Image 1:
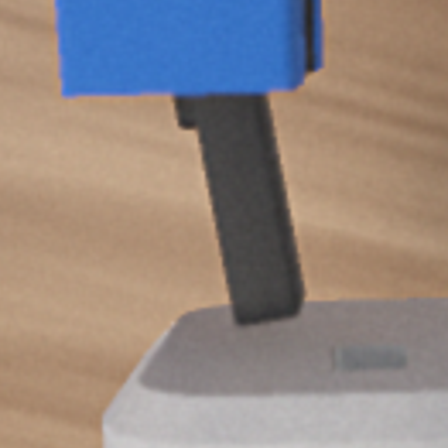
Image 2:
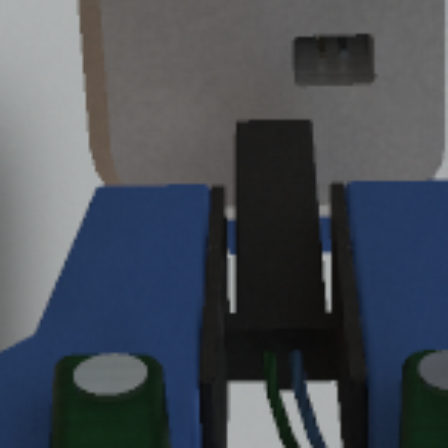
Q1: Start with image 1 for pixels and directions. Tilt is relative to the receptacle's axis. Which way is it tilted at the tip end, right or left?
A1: right
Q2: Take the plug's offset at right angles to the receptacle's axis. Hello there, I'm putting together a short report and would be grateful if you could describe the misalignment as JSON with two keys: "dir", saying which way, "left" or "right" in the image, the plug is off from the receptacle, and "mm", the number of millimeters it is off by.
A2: {"dir": "left", "mm": 6.4}
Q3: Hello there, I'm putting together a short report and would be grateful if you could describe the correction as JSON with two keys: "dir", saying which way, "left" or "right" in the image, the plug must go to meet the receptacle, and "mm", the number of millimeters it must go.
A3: {"dir": "right", "mm": 6.4}
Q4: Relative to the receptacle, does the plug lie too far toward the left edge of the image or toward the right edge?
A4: It lies too far toward the left edge.
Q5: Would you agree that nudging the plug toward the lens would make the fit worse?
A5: No
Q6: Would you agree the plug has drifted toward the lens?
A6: No
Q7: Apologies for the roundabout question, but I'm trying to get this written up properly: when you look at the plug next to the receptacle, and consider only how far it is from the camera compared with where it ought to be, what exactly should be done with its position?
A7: Move it closer to the camera
